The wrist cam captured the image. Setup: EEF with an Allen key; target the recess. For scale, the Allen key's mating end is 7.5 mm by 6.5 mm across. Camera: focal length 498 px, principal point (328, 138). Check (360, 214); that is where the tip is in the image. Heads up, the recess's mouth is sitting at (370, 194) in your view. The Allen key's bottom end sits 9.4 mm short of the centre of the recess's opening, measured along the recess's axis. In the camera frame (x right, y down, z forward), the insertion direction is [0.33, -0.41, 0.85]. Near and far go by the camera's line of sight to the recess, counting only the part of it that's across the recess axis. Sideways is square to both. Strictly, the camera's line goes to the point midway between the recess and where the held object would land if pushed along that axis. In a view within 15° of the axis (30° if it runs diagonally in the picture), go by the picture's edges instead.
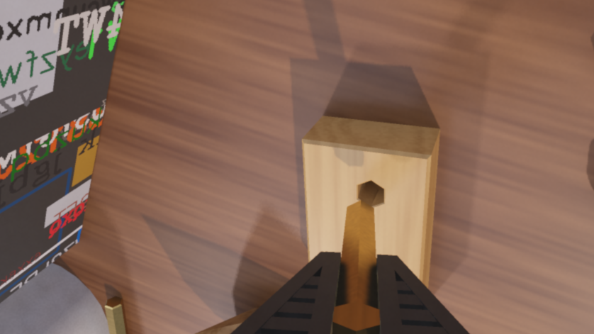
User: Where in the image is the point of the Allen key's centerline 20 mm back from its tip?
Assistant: (358, 249)
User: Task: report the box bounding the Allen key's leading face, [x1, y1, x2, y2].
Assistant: [348, 202, 372, 226]
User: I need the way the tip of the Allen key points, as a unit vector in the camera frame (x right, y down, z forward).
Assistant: [0.08, -0.21, 0.98]
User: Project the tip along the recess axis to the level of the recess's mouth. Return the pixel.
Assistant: (370, 194)
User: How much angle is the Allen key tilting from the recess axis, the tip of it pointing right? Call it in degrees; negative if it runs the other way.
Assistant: -8
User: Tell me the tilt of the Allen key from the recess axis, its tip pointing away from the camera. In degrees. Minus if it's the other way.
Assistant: +18
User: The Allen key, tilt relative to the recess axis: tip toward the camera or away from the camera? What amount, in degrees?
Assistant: 18 degrees away
